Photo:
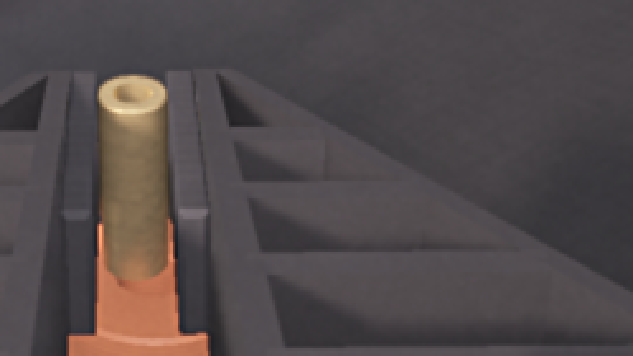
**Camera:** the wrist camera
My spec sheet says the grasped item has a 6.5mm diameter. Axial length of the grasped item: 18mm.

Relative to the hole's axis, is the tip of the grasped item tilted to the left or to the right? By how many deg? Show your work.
Tip at (135, 258)
10 mm back along its center line: (133, 171)
If it were straight, that would be at (136, 167)
The difference has a component of 2.5 px to the left
At about 10.53 px/mm, that's 2.5 / 10.53 = 0.2 mm
Its rear end leans asin(0.2 / 10) = 1° that way, so its tip points to the right
So: 1 deg right
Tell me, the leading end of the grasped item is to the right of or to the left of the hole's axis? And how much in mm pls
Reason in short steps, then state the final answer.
Tip at (135, 258), hole at (151, 272)
Gap along the axis ≈ 2.6 mm
Pushed straight in, it lands at (135, 281)
Its miss has a component of 15.8 px to the left
Scale that way ≈ 10.1 px/mm
Offset = 15.8 / 10.1 = 1.6 mm
So: 1.6 mm left
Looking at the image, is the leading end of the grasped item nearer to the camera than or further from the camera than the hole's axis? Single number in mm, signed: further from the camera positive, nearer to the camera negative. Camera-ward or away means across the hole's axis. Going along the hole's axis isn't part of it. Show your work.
Tip at (135, 258), hole at (151, 272)
Gap along the axis ≈ 2.6 mm
Pushed straight in, it lands at (135, 281)
Its miss has a component of 9.2 px nearer to the camera
Scale that way ≈ 6.12 px/mm
Offset = 9.2 / 6.12 = 1.5 mm
So: -1.5
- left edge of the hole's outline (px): (117, 272)
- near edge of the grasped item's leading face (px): (135, 280)
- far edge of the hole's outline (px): (151, 253)
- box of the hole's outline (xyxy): [117, 253, 185, 293]
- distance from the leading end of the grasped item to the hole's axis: 2.2 mm
